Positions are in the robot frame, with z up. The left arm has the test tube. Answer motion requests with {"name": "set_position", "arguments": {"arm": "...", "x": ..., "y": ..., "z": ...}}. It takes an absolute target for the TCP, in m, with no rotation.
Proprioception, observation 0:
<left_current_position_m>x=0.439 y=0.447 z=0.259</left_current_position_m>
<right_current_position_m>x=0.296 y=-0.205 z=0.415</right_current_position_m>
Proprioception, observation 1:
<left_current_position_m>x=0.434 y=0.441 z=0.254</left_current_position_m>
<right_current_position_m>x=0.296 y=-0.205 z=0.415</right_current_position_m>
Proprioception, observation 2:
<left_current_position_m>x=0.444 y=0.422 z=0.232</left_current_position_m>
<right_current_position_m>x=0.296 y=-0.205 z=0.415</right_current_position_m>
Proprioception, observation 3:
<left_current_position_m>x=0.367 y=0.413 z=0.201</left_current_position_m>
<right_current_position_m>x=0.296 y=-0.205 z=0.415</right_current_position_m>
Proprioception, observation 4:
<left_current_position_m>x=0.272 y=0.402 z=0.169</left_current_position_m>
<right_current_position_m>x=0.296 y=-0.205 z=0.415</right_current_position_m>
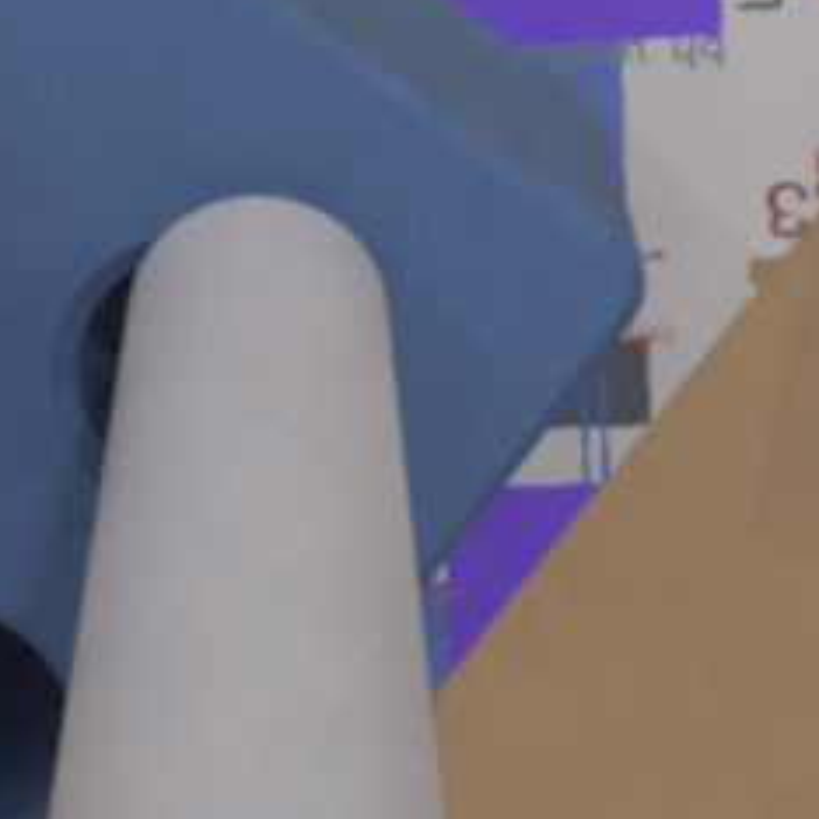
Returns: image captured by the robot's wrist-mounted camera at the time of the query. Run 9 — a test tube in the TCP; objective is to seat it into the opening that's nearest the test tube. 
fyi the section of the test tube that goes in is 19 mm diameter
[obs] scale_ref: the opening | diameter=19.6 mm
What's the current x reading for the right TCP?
0.296
